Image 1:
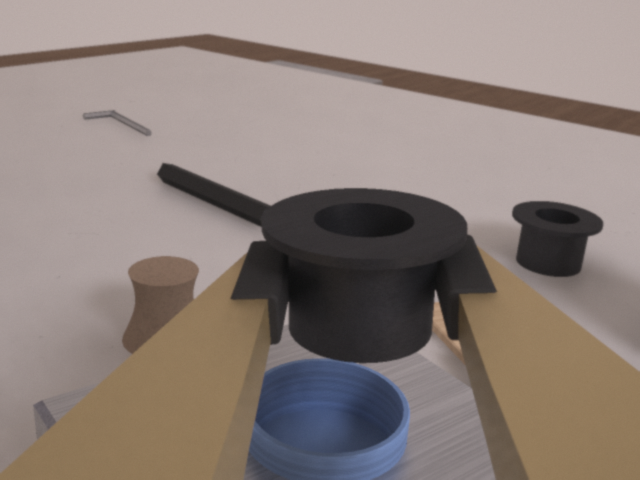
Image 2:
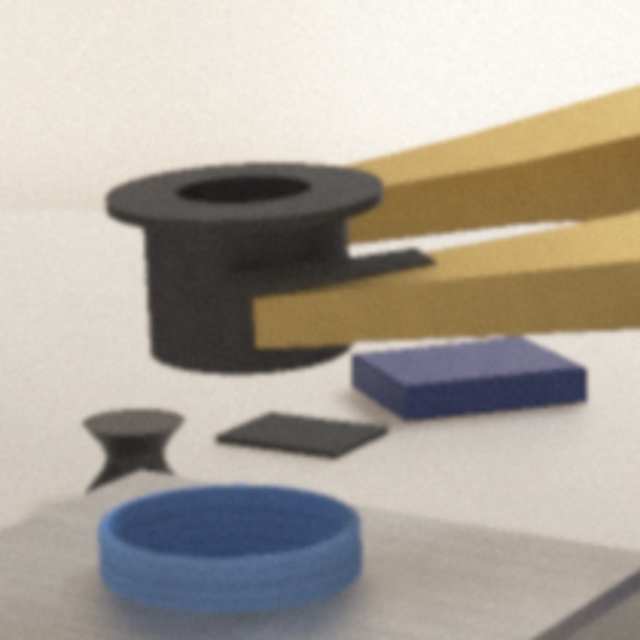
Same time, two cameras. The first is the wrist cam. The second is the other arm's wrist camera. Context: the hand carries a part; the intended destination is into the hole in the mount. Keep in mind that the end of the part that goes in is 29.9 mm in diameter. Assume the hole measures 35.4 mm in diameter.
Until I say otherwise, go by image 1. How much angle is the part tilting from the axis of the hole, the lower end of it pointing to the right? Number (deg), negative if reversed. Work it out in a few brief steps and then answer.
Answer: Lower end at (359, 325)
20 mm back along its center line: (363, 236)
If it were straight, that would be at (367, 237)
The difference has a component of 4.6 px to the left
At about 5.04 px/mm, that's 4.6 / 5.04 = 0.9 mm
Its tail end leans asin(0.9 / 20) = 3° that way, so its lower end points to the right
Answer: 3
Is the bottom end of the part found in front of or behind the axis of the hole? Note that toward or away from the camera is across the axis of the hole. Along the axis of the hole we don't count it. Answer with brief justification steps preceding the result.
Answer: Image 1: lower end at (359, 325), hole at (326, 402)
Image 2: lower end at (250, 347), hole at (228, 519)
Let g be the gap along the axis, d the offset away from image 1's camera, and s the offset to the right in image 1
s ≈ 5.9 mm
In image 1 it looks 16.1 mm out along the axis: 0.82 g + 0.58 d - 0.01 s = 16.1
In image 2 it looks 4.3 mm across the axis (right is positive): -0.97 d - 0.25 s = 4.3
Solving: g = 23.9 mm, d = -6.0 mm
Answer: in front
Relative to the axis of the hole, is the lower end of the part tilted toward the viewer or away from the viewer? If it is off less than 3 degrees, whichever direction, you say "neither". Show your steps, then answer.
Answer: If it were straight, the part would be seen about 61° from end-on
It's seen about 62° from end-on
Its tail end leans 62 - 61 = 1° away from the viewer, so its lower end points toward the viewer
Answer: neither
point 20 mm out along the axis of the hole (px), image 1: (332, 326)
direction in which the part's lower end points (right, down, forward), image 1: [-0.01, 0.93, 0.37]
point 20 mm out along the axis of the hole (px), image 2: (222, 386)
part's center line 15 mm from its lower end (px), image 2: (245, 248)
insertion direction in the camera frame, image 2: [0.06, 0.98, 0.17]
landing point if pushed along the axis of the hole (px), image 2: (257, 504)
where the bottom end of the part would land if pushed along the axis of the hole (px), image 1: (351, 421)
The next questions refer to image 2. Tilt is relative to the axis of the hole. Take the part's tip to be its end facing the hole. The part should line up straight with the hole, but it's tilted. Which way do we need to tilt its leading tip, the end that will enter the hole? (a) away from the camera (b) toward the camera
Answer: b
